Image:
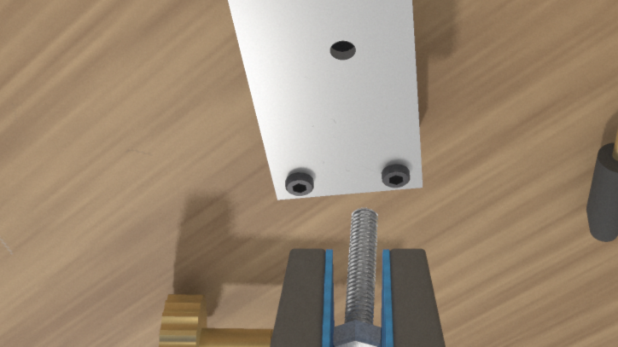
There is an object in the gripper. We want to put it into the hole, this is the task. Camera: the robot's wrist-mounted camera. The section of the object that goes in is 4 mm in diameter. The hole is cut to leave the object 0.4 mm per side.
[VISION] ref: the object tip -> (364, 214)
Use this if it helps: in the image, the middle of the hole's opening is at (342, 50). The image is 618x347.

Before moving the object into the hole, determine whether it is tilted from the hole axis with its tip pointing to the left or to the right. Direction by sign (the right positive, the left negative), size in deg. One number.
5

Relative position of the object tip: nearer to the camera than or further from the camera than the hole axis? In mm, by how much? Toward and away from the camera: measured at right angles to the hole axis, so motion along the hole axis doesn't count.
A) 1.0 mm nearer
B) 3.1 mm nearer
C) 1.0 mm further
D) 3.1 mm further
B

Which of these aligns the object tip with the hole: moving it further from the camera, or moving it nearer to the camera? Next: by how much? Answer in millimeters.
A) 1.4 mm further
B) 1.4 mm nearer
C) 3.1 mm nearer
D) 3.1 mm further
D

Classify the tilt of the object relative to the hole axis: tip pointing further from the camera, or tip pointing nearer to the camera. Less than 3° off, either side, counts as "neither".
neither

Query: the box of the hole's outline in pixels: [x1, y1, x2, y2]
[329, 40, 355, 60]

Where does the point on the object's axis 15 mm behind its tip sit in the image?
(359, 305)

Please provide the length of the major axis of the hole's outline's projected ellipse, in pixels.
26 px

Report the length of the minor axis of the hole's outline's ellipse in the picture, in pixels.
19 px

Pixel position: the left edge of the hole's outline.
(329, 51)

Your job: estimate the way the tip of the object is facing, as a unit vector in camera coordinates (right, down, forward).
[0.05, -0.73, 0.68]

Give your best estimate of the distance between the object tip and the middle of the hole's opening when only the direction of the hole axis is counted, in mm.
39.5 mm

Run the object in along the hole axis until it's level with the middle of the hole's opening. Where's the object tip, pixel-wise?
(355, 37)

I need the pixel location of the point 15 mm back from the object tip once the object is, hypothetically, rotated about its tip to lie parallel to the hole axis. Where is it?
(369, 304)
